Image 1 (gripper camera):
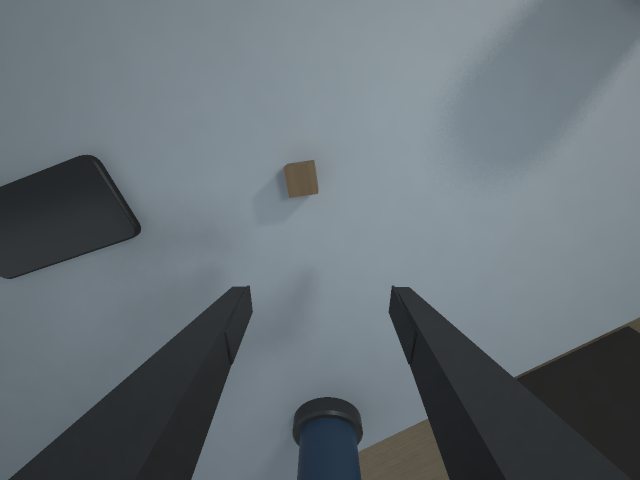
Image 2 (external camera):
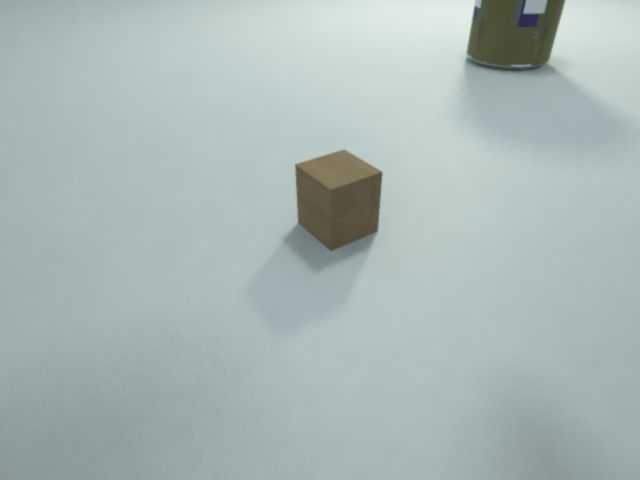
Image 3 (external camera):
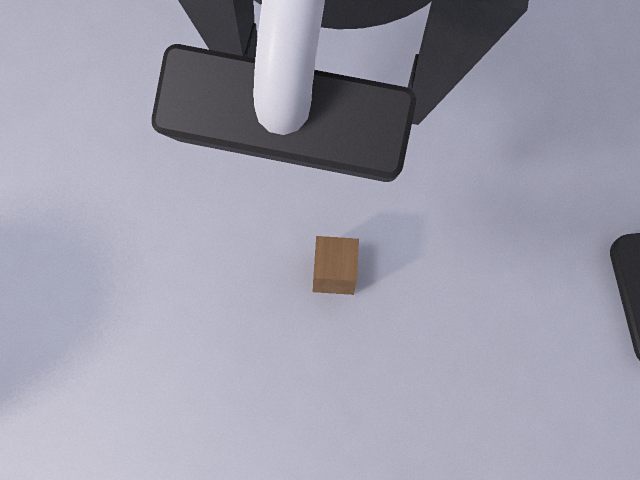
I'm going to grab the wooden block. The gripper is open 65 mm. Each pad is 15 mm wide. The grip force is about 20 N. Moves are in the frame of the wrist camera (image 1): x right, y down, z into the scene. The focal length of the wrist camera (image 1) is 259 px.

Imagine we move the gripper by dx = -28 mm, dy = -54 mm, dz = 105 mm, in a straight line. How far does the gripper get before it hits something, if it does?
All the way
